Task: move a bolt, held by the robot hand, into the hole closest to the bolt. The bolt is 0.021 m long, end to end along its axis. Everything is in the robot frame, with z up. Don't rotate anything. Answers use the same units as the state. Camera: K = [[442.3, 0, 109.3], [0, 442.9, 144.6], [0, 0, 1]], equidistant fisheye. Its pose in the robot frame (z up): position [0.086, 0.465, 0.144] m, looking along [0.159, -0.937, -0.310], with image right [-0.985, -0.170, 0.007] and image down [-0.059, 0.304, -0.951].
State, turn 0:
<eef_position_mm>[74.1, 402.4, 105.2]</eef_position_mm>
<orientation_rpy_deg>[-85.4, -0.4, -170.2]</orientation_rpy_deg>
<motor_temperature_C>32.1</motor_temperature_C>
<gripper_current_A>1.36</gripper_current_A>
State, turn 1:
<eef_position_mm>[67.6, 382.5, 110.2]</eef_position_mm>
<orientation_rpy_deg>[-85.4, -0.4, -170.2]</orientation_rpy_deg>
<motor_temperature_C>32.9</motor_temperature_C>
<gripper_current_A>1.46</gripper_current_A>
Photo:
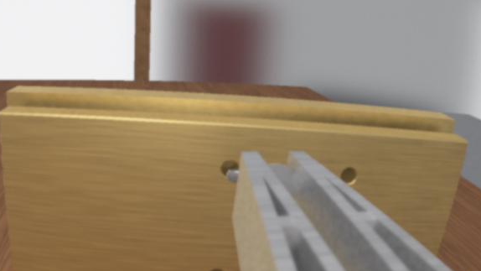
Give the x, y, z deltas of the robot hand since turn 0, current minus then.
[-6.5, -19.9, 5.0]
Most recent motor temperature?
32.9 C
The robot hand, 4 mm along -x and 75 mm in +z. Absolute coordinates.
[63.6, 382.5, 185.2]
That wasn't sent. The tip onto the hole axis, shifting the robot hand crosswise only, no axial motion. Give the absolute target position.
[67.6, 382.5, 109.9]
